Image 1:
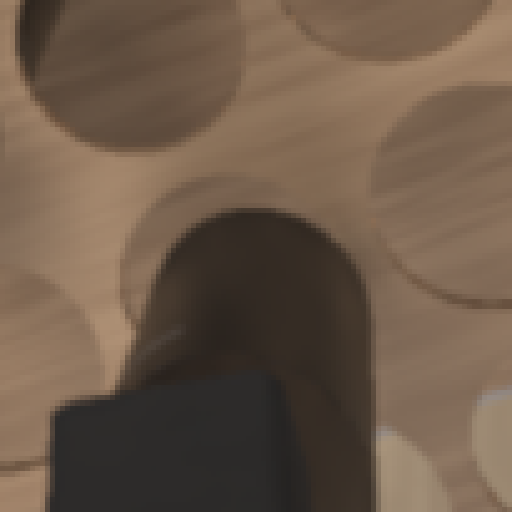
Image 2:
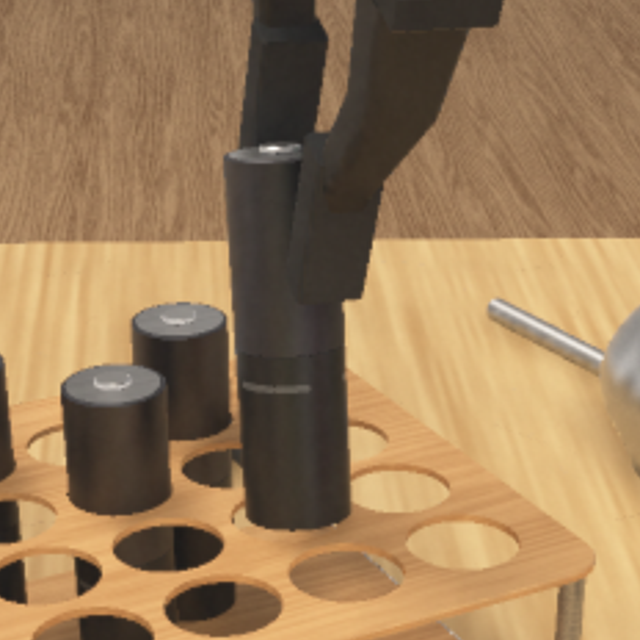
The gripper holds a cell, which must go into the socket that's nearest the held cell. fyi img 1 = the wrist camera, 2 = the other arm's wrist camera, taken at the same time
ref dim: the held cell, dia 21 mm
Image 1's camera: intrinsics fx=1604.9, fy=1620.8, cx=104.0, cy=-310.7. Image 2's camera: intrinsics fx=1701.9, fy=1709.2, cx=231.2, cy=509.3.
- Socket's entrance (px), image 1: (234, 285)
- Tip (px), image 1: (259, 319)
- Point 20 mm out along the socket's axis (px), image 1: (223, 407)
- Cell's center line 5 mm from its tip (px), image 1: (256, 340)
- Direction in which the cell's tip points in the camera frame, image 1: [0.15, 0.01, 0.99]
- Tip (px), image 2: (298, 513)
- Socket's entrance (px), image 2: (285, 515)
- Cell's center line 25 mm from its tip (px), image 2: (292, 390)
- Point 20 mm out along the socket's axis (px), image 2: (284, 423)
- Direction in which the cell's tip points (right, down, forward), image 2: [0.06, 0.94, 0.34]
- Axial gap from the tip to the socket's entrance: 1.5 mm
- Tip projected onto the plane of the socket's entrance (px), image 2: (298, 520)
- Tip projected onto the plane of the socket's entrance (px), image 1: (260, 310)
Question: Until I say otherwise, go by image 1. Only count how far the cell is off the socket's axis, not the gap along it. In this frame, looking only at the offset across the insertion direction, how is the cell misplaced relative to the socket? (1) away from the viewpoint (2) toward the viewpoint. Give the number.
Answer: 1
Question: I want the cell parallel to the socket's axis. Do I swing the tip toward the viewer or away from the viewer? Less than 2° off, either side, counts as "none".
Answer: Toward
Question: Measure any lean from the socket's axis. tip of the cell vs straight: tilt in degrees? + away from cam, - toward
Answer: +8.1°
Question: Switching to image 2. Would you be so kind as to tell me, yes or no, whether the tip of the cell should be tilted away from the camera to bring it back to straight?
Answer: Yes
